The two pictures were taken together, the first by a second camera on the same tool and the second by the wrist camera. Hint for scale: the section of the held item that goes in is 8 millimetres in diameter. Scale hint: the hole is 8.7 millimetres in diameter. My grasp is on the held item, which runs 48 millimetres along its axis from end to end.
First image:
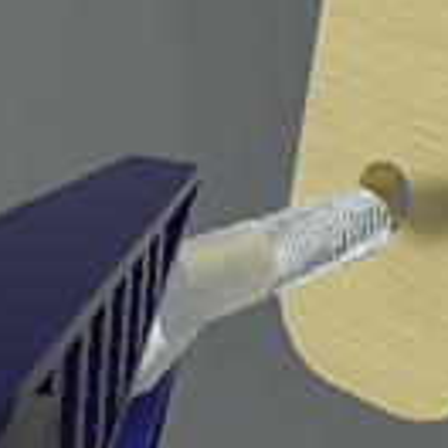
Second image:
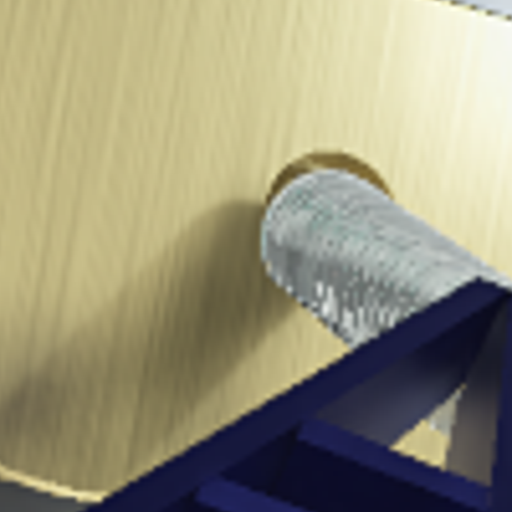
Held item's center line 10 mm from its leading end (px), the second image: (381, 280)

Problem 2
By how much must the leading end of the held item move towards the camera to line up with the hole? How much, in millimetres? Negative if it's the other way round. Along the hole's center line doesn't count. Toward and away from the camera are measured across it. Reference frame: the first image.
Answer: -0.6

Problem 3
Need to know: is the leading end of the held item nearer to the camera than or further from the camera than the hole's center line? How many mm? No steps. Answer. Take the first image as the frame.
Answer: Nearer, 0.6 mm
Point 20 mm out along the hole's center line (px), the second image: (463, 195)
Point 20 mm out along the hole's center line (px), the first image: (248, 218)
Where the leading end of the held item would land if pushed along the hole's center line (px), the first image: (389, 216)

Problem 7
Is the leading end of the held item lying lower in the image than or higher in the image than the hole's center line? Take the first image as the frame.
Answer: Lower
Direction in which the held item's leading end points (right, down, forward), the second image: [-0.43, -0.34, 0.84]

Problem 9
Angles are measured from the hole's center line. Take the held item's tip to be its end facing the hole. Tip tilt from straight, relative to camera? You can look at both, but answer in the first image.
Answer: 17° away from the camera.
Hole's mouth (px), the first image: (383, 197)
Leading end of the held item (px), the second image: (324, 234)
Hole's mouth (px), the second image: (332, 222)

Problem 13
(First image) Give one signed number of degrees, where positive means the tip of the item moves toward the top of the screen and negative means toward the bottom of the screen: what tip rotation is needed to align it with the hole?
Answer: -5

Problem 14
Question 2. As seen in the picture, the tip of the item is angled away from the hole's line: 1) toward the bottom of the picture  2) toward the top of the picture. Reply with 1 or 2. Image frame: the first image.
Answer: 2
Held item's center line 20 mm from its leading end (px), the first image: (267, 255)
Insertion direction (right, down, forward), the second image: [-0.46, -0.03, 0.89]
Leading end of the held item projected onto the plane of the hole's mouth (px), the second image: (298, 239)
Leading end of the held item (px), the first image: (360, 221)

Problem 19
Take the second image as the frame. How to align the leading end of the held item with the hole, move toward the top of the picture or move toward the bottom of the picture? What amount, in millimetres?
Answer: Up, 0.6 mm

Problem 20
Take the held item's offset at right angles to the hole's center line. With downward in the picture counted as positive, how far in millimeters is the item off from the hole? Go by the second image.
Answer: +0.6 mm

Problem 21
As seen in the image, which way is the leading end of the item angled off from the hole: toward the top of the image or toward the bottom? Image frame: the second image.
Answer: top

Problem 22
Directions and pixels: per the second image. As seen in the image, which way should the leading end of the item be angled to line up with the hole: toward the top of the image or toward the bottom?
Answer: bottom
